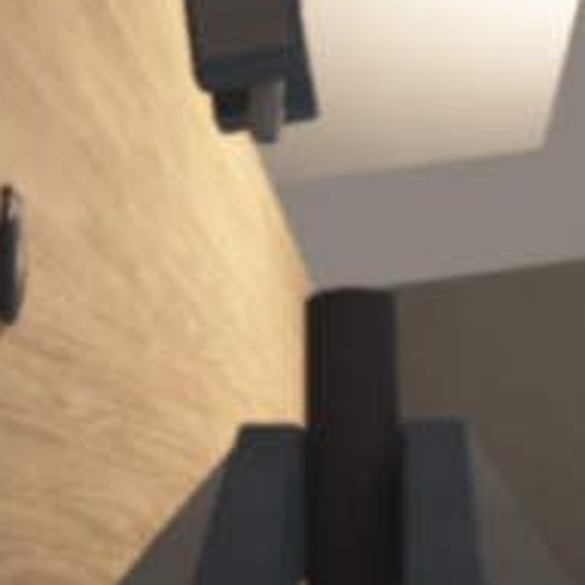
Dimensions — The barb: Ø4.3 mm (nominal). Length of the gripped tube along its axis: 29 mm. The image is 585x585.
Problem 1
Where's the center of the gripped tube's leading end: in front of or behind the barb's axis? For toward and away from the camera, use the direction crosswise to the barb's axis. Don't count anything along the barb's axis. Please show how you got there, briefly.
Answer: Leading end at (351, 299), barb at (264, 139)
Gap along the axis ≈ 22.0 mm
Pushed straight on, it lands at (350, 98)
Its miss has a component of 42.2 px toward the viewer
Scale that way ≈ 3.87 px/mm
Offset = 42.2 / 3.87 = 10.9 mm
Final answer: in front

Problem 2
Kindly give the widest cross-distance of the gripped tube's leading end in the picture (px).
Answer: 96 px

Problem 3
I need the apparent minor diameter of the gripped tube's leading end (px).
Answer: 26 px

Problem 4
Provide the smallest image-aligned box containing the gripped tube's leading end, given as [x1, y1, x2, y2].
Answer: [303, 285, 399, 312]

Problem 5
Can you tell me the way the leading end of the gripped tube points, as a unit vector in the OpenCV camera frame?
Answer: [-0.03, -0.91, 0.41]

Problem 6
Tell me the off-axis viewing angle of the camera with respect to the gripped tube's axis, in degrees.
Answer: 74°

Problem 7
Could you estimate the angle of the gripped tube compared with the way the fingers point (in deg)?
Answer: 53°

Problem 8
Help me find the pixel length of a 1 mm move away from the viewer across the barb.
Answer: 3.6

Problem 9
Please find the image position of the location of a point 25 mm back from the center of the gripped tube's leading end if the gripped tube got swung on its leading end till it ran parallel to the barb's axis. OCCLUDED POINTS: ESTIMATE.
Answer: (355, 554)
